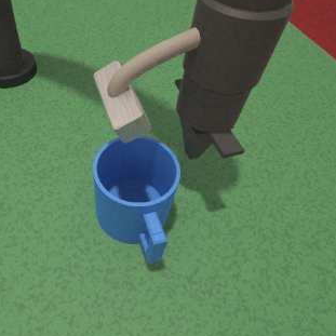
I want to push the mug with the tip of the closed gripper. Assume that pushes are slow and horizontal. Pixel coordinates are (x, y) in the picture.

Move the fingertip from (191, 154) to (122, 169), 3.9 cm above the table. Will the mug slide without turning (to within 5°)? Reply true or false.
false

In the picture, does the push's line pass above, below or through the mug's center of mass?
Above it

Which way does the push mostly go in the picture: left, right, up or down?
left
